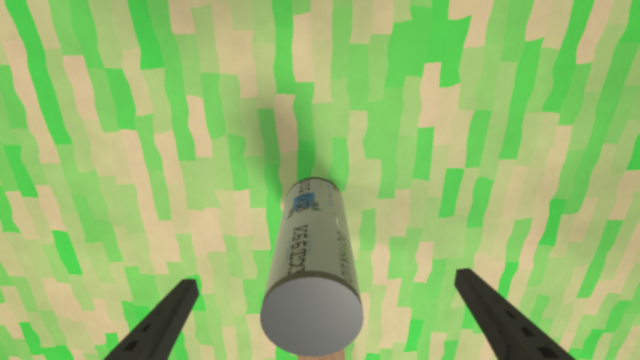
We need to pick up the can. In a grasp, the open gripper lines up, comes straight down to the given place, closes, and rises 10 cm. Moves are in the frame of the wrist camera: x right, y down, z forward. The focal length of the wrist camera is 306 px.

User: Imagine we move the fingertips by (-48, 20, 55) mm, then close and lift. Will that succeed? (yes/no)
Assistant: no

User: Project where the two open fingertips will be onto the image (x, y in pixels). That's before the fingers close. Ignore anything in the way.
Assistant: (154, 289) and (333, 282)

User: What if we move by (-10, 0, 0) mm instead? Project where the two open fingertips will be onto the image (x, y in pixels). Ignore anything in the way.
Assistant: (174, 286) and (430, 276)
